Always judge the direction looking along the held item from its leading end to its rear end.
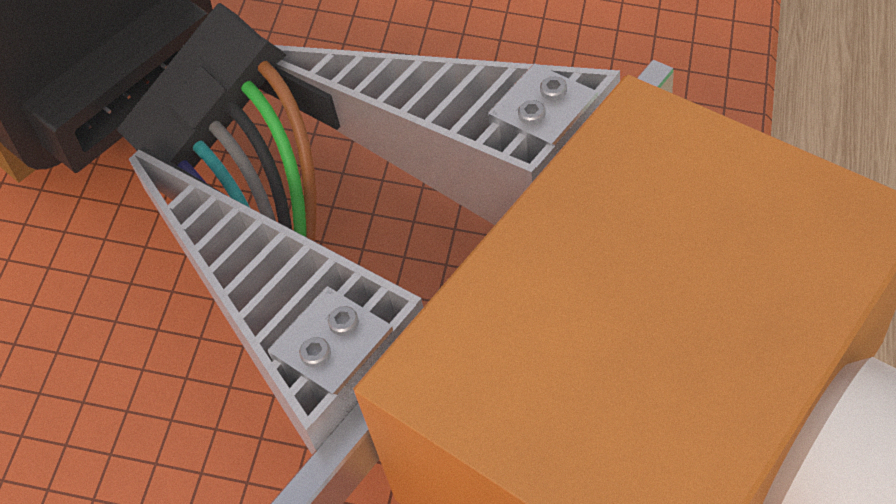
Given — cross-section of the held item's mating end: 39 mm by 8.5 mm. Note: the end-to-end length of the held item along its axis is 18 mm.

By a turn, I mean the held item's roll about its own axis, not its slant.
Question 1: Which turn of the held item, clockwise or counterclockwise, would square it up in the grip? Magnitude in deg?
28.7° counterclockwise

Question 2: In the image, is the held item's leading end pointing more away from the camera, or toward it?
Away
